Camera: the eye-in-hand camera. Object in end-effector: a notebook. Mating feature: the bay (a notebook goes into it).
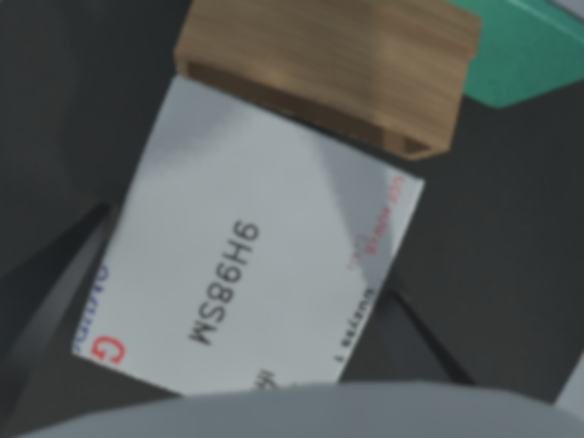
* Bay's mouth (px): [308, 109]
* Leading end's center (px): [299, 129]
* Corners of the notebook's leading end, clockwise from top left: [176, 74], [422, 181], [397, 178], [178, 84]
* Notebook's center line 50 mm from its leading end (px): [235, 284]
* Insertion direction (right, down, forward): [0.31, -0.95, 0.00]
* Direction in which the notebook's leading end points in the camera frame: [0.37, -0.92, -0.09]
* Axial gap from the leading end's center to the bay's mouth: 8.9 mm
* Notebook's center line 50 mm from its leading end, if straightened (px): [246, 290]
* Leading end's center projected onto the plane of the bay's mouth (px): [307, 102]

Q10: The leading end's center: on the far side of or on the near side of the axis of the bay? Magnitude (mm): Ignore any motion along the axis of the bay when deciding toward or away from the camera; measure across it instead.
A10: Hard to tell from this view: probably between 15.0 mm to the near side and 2.0 mm to the near side. I'd look again from closer, or from another side.

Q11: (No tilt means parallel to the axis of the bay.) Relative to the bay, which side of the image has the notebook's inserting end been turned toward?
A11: Right

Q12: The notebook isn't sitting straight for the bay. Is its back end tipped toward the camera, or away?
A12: Away

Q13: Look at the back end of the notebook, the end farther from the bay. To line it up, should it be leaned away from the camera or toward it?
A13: Toward it

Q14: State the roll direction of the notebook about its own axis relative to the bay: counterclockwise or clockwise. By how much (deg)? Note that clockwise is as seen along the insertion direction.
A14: Clockwise, 3 degrees

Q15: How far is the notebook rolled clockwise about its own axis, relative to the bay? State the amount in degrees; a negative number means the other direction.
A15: 3
